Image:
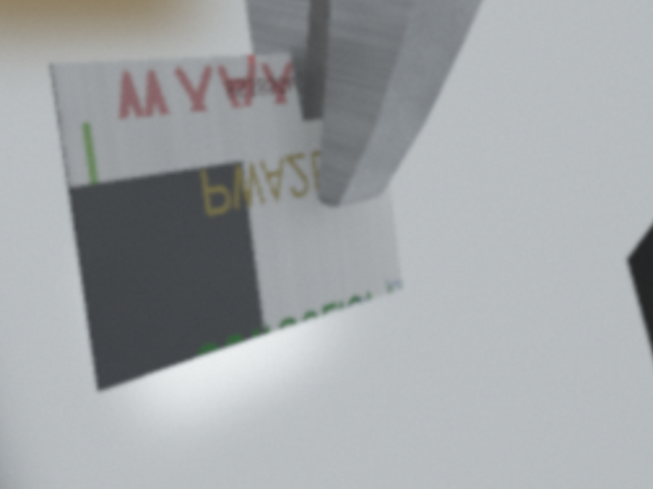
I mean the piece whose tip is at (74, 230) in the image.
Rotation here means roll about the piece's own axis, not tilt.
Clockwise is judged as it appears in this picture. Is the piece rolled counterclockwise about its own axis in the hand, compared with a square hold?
yes
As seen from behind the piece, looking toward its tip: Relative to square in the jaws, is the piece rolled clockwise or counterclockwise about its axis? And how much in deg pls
19 deg clockwise
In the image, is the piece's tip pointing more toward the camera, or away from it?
toward
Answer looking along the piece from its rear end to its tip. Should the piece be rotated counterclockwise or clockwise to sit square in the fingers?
counterclockwise
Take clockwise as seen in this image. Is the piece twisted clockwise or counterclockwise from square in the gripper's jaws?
counterclockwise
